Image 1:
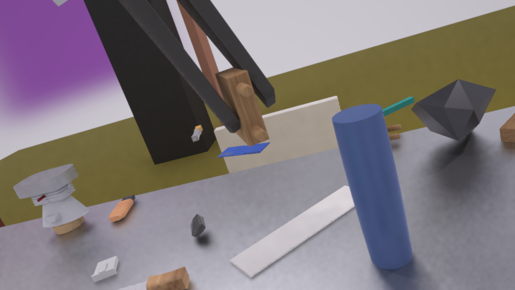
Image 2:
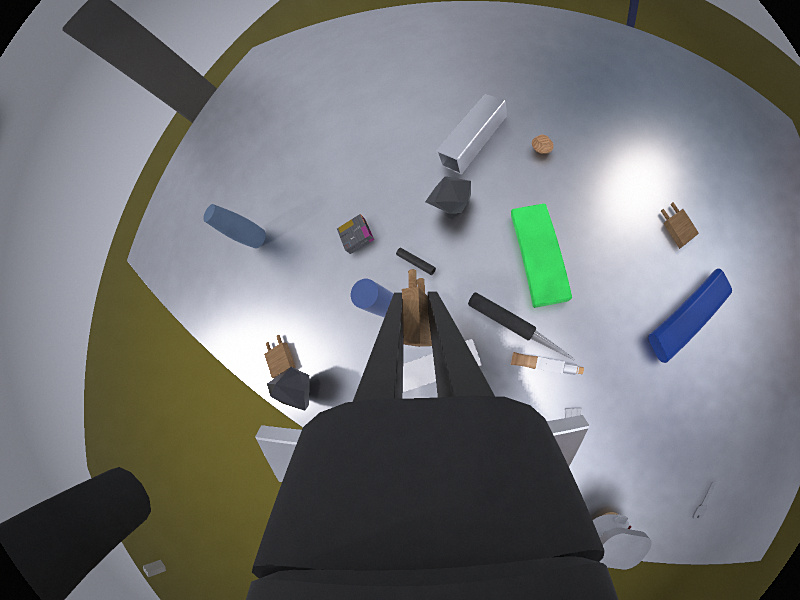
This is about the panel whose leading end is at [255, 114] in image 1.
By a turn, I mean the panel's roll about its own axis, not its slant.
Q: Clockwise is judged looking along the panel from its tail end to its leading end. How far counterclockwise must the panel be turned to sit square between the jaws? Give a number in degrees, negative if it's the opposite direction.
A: -16

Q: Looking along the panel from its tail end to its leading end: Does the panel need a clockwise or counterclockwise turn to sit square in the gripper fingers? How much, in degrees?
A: 16° clockwise

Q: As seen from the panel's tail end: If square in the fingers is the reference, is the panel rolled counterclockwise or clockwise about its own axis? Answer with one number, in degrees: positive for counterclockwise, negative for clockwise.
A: 16

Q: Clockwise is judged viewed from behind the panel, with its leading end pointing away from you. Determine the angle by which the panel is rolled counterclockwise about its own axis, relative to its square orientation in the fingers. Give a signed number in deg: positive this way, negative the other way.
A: 16
